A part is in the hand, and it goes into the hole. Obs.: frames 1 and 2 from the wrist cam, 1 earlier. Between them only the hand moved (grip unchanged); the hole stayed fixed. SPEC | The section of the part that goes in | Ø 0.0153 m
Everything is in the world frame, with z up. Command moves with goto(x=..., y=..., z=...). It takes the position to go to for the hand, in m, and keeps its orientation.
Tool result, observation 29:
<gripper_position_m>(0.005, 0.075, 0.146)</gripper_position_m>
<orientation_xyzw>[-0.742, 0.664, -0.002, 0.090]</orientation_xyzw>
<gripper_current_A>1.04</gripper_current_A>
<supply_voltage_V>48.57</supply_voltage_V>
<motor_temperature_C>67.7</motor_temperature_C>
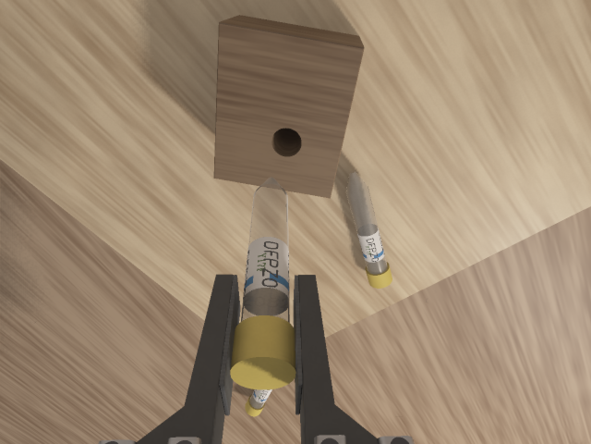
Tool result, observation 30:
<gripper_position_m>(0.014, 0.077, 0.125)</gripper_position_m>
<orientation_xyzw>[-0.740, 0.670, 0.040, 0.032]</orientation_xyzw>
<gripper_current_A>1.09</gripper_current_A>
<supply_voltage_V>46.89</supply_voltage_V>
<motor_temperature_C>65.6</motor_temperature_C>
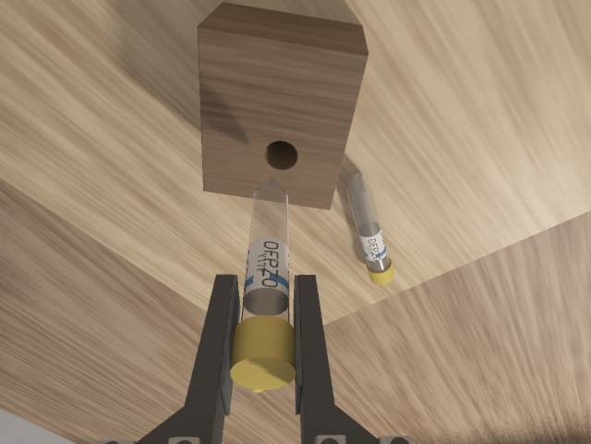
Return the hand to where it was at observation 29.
goto(x=0.005, y=0.075, z=0.146)
